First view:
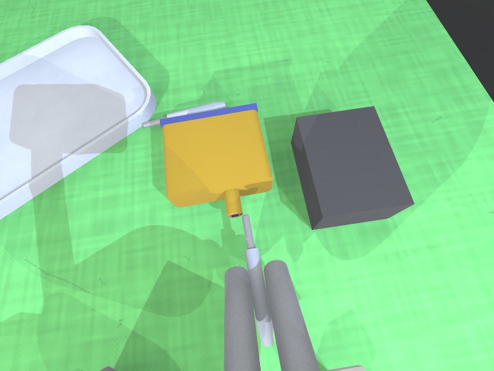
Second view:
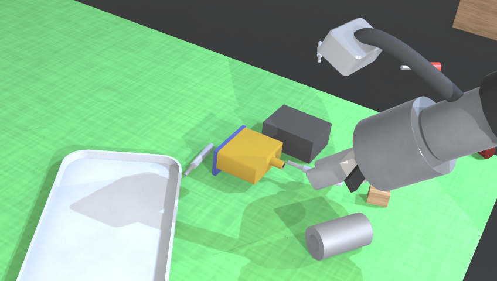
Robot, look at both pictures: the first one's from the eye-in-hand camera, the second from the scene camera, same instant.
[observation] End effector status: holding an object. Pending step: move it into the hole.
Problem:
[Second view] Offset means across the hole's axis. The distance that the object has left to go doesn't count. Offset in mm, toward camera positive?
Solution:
-2.7 mm
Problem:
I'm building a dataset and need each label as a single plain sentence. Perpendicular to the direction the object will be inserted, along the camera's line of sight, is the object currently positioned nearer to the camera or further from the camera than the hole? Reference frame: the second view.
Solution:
It is positioned further from the camera.
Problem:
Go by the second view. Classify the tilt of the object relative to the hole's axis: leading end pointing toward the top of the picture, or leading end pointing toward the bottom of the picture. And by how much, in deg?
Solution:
0°
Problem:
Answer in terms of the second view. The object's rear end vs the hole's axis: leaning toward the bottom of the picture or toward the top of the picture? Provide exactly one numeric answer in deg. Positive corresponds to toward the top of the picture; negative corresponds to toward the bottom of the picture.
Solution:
0
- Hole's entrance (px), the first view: (235, 215)
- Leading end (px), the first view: (245, 215)
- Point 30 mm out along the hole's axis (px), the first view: (244, 274)
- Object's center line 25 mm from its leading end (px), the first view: (253, 264)
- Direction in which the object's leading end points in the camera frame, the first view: [-0.17, -0.91, 0.38]
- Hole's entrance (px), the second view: (283, 165)
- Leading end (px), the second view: (287, 161)
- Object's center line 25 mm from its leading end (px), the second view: (309, 171)
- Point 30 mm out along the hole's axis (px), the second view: (310, 176)
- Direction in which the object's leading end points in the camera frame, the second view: [-0.86, -0.35, 0.36]
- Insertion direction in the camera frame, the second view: [-0.86, -0.35, 0.36]
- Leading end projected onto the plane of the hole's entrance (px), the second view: (286, 161)
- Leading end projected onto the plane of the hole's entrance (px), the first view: (244, 212)
